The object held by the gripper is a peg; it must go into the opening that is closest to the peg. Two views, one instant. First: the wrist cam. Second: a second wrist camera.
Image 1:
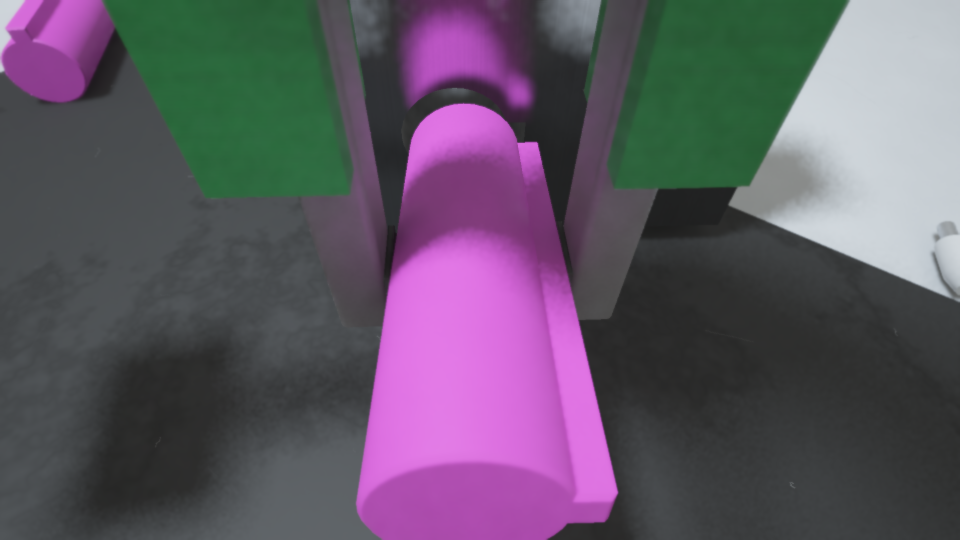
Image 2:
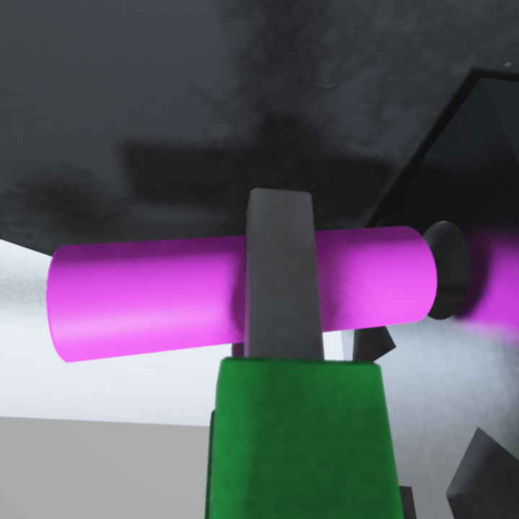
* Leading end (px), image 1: [464, 154]
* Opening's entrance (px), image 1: [455, 135]
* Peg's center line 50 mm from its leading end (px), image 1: [465, 268]
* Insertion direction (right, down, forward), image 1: [-0.05, -0.77, 0.63]
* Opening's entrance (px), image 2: [438, 270]
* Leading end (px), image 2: [406, 273]
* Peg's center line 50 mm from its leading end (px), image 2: [256, 287]
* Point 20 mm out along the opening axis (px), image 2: [379, 266]
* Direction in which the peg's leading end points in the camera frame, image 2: [0.97, -0.07, 0.21]
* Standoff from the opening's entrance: 10 mm
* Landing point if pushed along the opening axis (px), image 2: [434, 275]
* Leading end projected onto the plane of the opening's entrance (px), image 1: [463, 134]

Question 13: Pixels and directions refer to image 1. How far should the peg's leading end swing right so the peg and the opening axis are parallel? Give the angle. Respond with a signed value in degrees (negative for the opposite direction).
-1

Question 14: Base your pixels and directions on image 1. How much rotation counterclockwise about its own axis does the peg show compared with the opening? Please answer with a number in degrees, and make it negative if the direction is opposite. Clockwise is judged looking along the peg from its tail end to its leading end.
0

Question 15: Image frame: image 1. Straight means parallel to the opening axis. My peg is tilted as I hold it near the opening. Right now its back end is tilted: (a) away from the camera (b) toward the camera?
b

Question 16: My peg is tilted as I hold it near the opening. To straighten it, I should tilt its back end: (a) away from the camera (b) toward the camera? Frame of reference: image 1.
a

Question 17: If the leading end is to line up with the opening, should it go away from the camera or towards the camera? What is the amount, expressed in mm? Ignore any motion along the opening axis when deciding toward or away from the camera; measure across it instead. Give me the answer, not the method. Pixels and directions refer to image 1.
Away, 1 mm

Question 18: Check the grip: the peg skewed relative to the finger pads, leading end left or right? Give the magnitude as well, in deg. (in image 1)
Right, 1°

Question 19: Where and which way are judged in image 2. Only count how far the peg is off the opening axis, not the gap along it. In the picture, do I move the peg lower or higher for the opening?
Move it higher in the picture.

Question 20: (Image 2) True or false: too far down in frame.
True
